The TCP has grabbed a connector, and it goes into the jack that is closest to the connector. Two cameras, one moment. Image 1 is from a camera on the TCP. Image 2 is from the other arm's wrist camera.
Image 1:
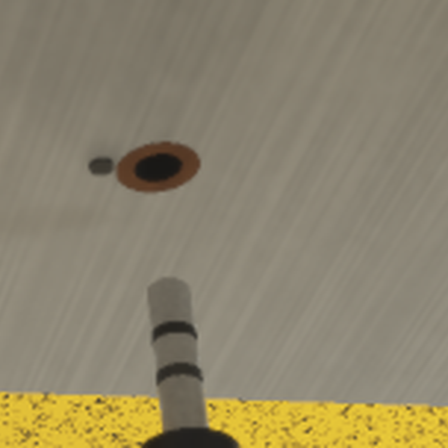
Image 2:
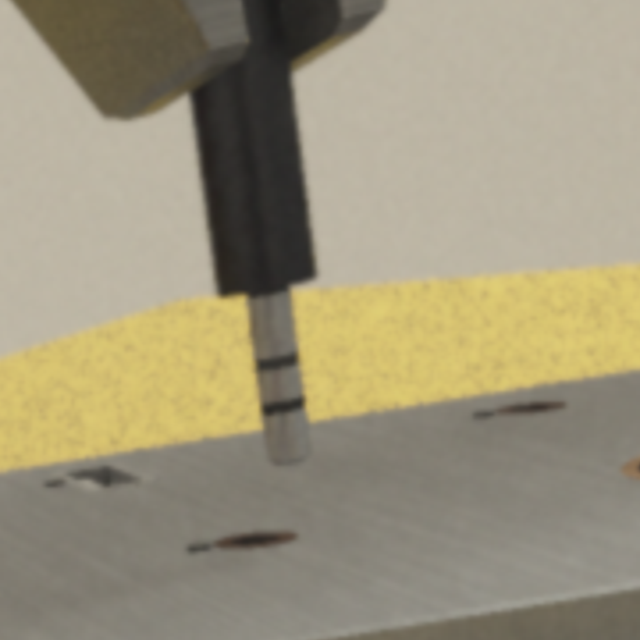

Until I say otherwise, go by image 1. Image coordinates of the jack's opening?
x=157, y=167
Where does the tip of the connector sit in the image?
x=167, y=285
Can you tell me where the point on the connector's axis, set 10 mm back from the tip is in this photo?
x=182, y=403
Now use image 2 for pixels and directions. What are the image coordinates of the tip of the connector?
x=290, y=462
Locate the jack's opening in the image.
x=255, y=540
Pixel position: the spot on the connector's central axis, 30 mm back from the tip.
x=239, y=77
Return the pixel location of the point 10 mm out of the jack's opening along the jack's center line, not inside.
x=247, y=419
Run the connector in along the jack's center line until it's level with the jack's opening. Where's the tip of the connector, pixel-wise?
x=295, y=548
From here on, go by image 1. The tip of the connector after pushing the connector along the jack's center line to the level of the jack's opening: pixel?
x=153, y=209
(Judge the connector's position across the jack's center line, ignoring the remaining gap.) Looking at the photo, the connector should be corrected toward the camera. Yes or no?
Yes
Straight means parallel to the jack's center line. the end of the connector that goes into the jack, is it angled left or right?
right
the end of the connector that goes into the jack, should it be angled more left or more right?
left
